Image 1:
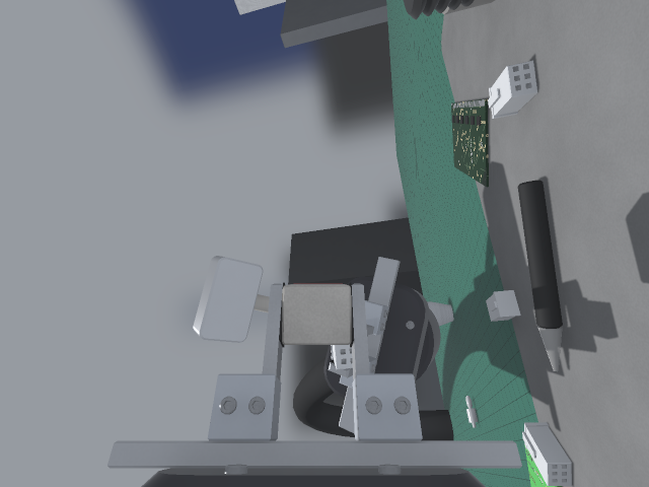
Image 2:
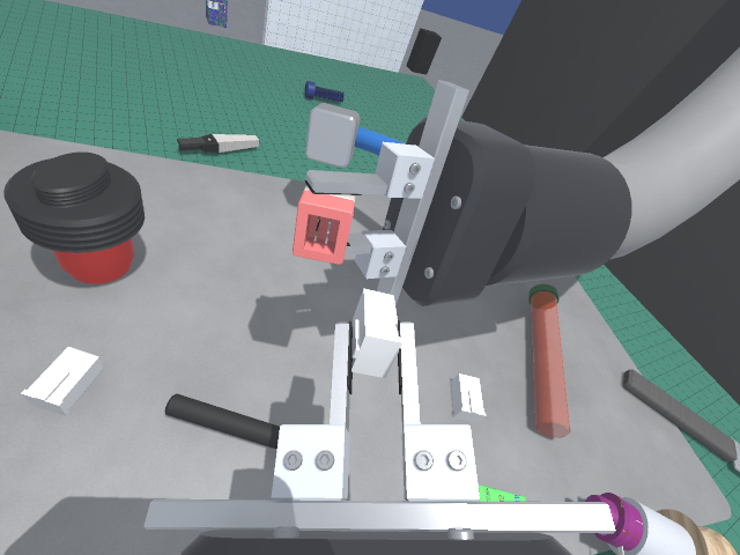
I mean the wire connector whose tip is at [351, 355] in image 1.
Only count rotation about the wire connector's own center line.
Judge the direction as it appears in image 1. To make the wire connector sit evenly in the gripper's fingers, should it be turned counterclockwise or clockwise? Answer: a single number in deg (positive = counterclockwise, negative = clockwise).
-18.9
